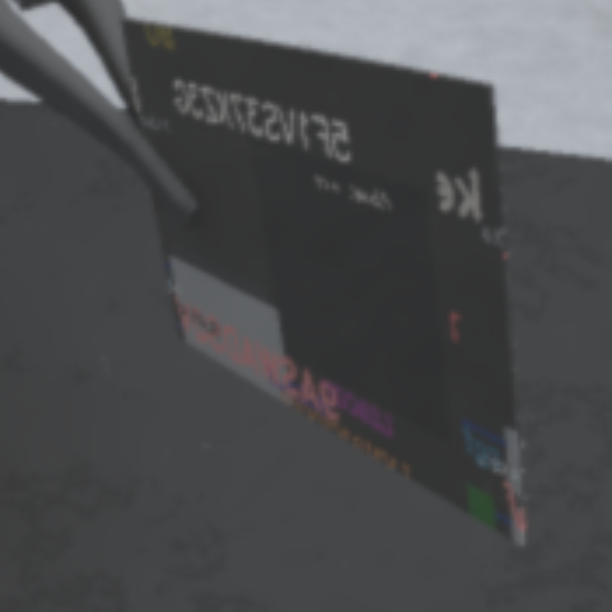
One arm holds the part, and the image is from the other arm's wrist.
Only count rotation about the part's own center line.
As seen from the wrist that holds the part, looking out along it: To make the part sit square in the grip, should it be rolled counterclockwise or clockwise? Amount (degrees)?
2.4° clockwise

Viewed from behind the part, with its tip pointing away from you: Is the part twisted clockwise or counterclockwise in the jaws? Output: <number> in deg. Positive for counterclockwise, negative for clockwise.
2.4

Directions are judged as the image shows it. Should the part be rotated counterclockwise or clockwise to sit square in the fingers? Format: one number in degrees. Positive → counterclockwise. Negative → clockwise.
2.4

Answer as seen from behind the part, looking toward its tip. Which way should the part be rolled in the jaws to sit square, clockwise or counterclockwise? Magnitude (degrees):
2.4° clockwise
